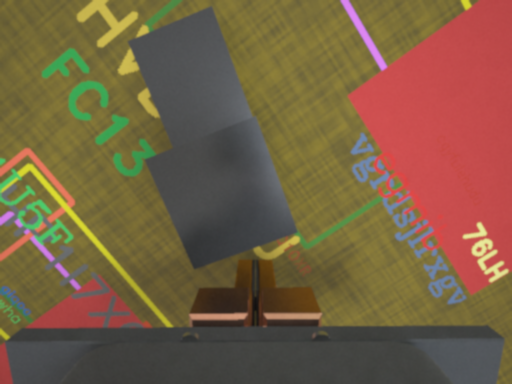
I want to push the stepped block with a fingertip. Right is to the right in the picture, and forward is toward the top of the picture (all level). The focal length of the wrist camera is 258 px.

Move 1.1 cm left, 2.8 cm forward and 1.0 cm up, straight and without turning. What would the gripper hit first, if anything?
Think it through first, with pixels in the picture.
Path of the gripper's tip: (255, 282) to (228, 232)
Height above the table: 1.4 cm to 2.4 cm
After 1.3 cm, a finger hits the stepped block at (210, 263).
Answer: The stepped block

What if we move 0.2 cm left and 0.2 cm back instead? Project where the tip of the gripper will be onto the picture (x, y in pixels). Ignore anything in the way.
(251, 286)
